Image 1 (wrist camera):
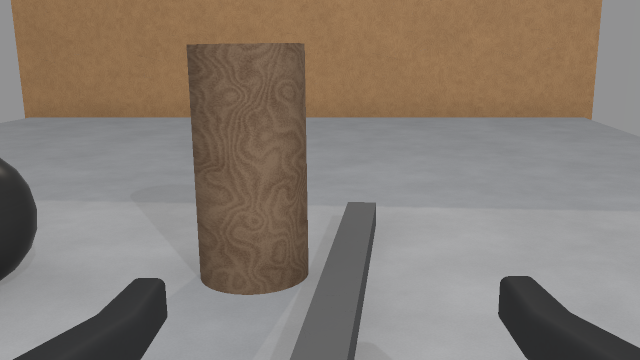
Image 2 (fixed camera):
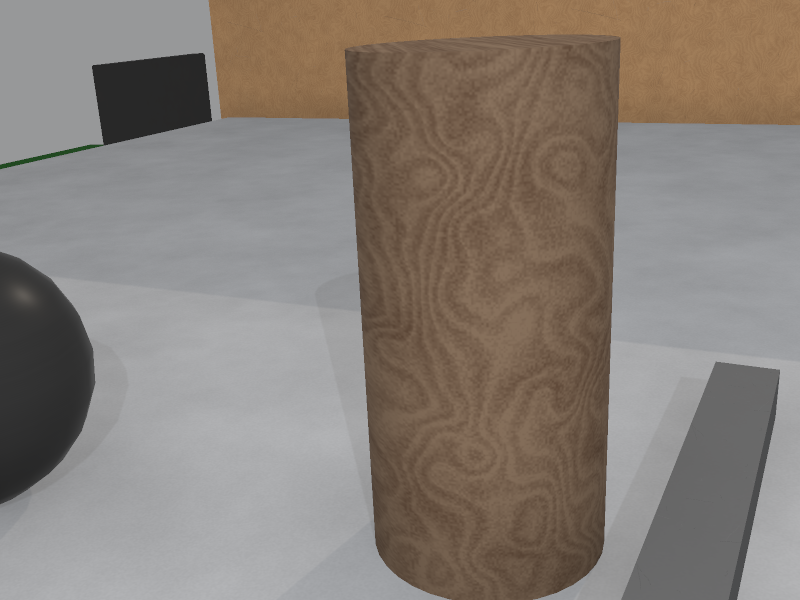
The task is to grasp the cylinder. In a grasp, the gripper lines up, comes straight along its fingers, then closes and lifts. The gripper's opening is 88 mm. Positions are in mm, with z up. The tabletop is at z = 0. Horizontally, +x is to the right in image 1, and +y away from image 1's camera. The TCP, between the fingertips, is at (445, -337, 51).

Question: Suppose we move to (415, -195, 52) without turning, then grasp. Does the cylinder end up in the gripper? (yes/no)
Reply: yes

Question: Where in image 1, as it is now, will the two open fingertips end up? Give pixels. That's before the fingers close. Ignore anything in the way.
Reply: (179, 181) and (354, 180)
